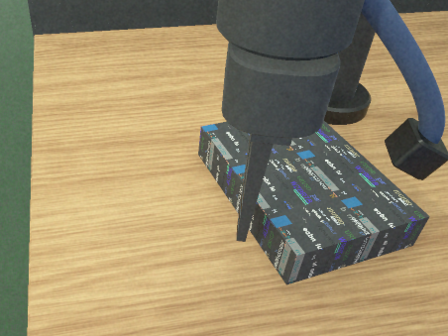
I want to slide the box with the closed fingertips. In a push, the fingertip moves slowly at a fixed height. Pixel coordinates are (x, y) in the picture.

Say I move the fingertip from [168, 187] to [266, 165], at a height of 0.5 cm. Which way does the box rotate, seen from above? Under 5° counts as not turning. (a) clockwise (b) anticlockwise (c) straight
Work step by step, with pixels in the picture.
In the picture, it goes mostly right.
The center of mass is at [298, 181]. Projected to the push's height, it's at [295, 191].
The push's line passes above the center of mass.
Pushing right, above the center of mass, turns it clockwise.
Answer: a
